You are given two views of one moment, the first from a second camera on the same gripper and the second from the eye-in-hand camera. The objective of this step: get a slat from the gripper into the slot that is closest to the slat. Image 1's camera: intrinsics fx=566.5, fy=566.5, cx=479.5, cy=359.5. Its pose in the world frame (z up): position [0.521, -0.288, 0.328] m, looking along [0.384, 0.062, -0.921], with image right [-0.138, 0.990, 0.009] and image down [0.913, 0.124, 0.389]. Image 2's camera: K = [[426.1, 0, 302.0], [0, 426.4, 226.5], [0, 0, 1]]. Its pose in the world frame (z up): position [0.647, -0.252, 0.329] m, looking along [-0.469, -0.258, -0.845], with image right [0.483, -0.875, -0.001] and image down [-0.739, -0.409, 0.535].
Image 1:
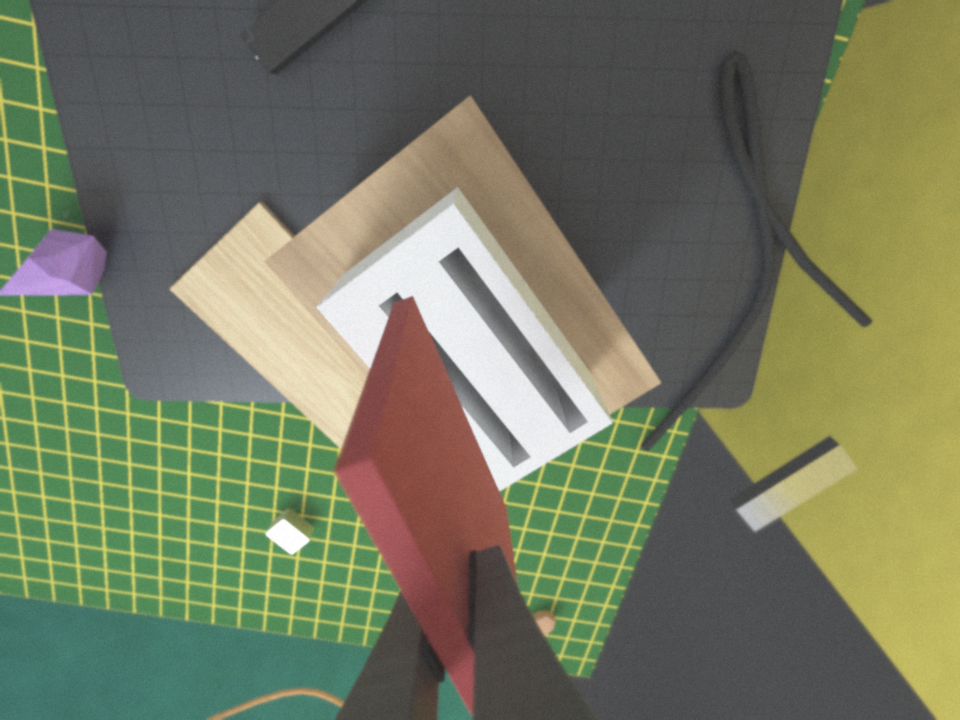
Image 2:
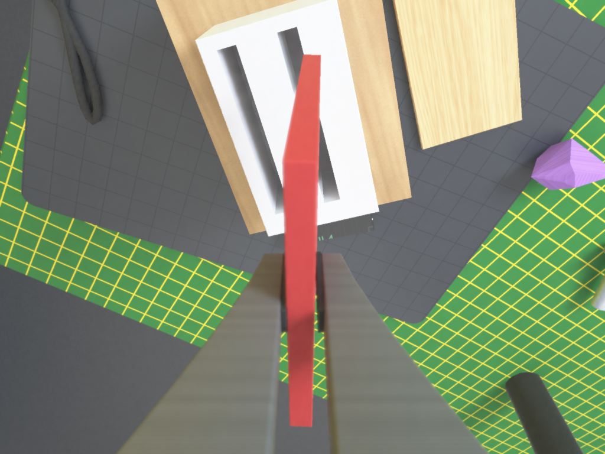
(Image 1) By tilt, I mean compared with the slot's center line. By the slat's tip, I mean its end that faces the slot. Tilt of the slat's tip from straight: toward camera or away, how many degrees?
Away, 2°

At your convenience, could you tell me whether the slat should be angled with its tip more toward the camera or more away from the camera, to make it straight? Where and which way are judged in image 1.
Toward

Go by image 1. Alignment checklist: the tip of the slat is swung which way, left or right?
left

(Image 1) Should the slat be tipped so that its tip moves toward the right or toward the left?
Its tip should move toward the right.

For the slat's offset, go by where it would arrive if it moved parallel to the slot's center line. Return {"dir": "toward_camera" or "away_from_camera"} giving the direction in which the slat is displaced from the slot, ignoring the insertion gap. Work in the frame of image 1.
{"dir": "toward_camera"}

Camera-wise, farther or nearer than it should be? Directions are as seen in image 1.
Nearer

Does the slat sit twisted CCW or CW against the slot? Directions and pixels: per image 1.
It sits twisted 15° CW.

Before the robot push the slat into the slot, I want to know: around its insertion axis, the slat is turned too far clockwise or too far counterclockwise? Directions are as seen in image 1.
Too far clockwise
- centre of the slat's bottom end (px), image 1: [454, 412]
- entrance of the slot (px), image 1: [459, 385]
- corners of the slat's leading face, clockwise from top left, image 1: [393, 302], [413, 295], [506, 506], [489, 512]
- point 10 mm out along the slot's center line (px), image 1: [458, 400]
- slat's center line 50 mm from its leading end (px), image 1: [455, 527]
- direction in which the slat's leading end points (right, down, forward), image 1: [-0.05, -0.36, 0.93]
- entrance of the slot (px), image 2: [312, 124]
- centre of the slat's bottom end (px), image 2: [311, 159]
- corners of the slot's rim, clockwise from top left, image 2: [276, 32], [296, 26], [340, 199], [324, 203]
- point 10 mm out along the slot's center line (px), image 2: [312, 133]
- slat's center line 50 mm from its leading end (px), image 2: [305, 240]
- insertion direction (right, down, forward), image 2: [0.00, -0.54, 0.84]
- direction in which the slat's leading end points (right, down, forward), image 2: [0.04, -0.55, 0.84]
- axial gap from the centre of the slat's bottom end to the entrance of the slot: 25 mm
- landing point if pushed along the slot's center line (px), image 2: [310, 134]
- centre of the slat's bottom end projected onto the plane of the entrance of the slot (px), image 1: [456, 374]
